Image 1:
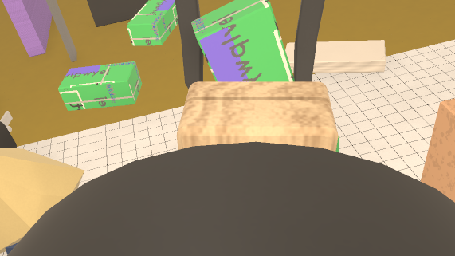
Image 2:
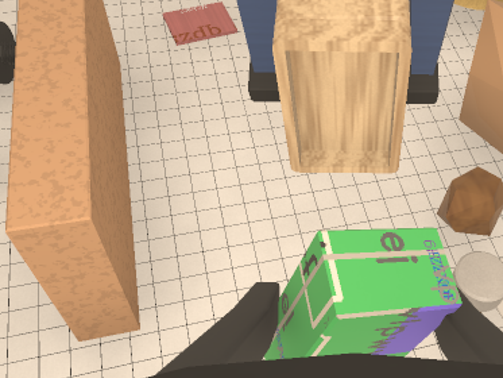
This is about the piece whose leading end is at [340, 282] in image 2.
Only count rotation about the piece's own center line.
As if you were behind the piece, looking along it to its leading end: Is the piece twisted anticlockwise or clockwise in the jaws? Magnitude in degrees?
Clockwise, 20.3 degrees
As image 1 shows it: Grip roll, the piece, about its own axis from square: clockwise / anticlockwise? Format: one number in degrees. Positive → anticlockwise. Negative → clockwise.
20.3
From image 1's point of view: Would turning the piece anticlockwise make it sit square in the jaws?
No
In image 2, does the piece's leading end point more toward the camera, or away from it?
Away
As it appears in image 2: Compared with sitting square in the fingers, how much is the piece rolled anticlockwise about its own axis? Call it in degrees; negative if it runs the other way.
-20.3
